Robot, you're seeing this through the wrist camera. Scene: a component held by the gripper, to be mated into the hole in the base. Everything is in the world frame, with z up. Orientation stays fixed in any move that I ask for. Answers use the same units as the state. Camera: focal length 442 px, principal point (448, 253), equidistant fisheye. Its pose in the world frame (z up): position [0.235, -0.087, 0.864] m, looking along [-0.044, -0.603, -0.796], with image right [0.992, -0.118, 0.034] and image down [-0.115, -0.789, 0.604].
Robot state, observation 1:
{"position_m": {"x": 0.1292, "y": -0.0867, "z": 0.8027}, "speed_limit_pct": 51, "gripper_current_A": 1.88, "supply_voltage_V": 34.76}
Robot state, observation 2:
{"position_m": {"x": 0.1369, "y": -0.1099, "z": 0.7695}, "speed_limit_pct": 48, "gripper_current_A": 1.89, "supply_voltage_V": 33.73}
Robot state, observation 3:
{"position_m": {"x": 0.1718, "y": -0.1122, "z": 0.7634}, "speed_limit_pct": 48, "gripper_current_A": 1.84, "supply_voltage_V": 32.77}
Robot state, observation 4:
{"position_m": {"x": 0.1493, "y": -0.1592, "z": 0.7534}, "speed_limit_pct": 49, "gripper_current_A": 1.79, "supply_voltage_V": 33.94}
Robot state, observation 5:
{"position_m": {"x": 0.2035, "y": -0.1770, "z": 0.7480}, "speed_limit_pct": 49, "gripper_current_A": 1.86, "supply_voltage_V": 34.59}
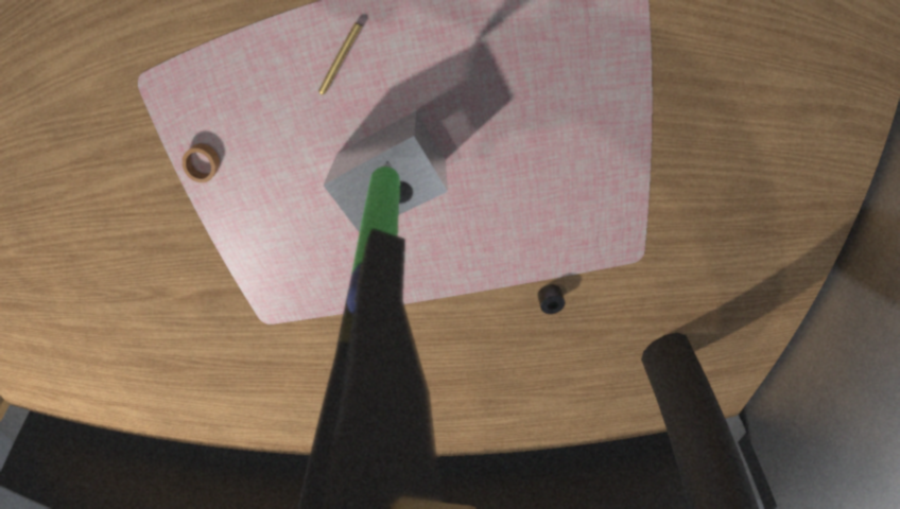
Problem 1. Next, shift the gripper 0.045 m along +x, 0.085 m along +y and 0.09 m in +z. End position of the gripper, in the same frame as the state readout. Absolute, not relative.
{"x": 0.2485, "y": -0.0920, "z": 0.8380}
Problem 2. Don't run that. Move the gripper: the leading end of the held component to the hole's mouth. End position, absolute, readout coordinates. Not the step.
{"x": 0.2061, "y": -0.2028, "z": 0.7390}
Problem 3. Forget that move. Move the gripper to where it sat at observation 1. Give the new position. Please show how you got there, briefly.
Now at {"x": 0.2035, "y": -0.1770, "z": 0.7480}
Move by {"x": -0.0743, "y": 0.0903, "z": 0.0547}
x: 0.2035 - 0.0743 = 0.1292
y: -0.1770 + 0.0903 = -0.0867
z: 0.7480 + 0.0547 = 0.8027
Answer: {"x": 0.1292, "y": -0.0867, "z": 0.8027}
